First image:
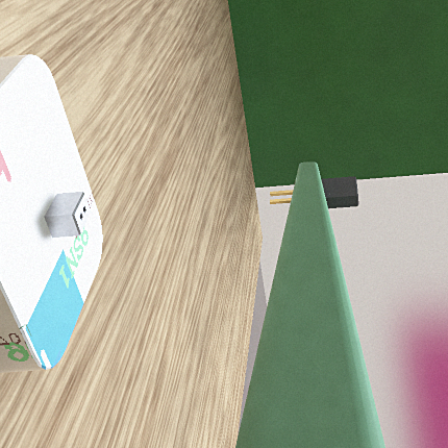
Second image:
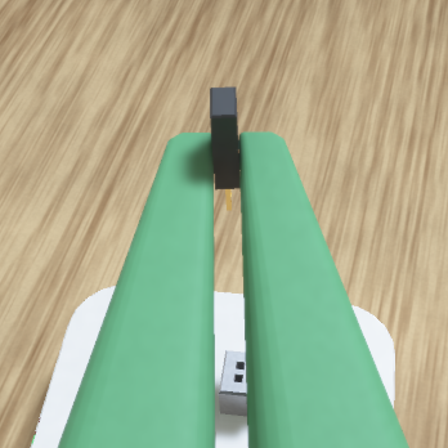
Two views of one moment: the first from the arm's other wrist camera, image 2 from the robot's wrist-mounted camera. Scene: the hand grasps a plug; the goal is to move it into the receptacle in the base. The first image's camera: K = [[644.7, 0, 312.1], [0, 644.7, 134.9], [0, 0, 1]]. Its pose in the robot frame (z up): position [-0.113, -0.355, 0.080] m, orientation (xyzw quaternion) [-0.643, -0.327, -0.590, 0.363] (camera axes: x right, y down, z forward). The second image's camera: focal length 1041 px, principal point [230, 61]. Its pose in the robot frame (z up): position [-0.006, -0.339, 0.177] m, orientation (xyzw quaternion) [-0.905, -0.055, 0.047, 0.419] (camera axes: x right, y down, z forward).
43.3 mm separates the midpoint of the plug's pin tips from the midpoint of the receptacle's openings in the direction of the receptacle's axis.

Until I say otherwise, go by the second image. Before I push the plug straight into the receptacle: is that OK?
Not yet. Twist the plug 9° clockwise, as seen from its rear end. Then slide it straight in.
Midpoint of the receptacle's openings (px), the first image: [83, 213]
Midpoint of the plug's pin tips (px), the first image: [270, 197]
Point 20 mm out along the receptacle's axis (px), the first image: [168, 206]
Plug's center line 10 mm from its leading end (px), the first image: [313, 194]
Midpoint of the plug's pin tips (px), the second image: [229, 201]
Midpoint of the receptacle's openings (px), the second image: [239, 371]
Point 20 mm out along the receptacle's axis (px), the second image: [235, 300]
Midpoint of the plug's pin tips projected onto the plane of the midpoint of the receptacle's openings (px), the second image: [238, 371]
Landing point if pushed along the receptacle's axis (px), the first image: [83, 212]
